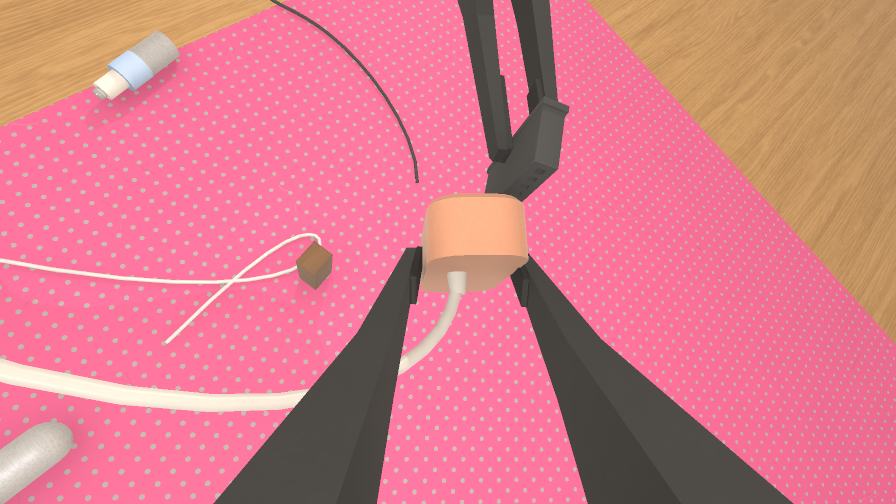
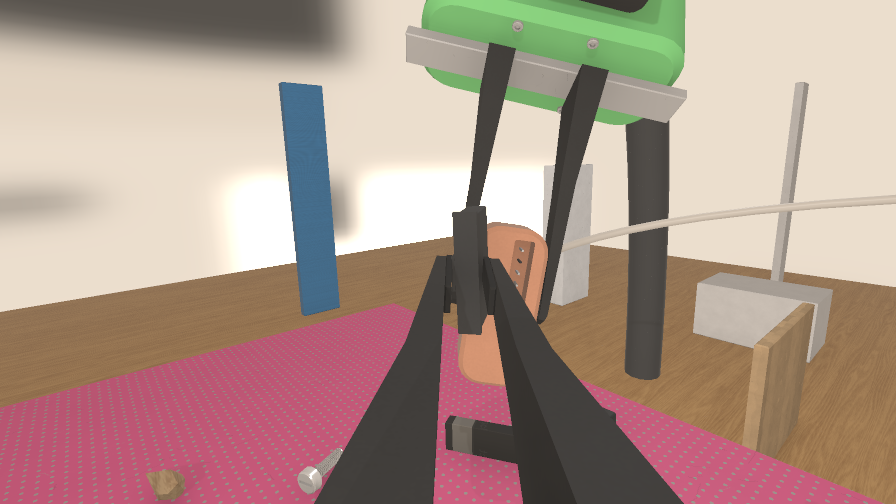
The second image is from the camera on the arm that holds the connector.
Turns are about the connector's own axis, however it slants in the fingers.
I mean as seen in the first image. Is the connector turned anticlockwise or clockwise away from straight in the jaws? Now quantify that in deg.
clockwise, 6 deg

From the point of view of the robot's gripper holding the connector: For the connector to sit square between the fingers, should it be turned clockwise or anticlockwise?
clockwise

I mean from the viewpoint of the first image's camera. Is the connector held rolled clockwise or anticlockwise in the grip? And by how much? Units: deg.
clockwise, 6 deg
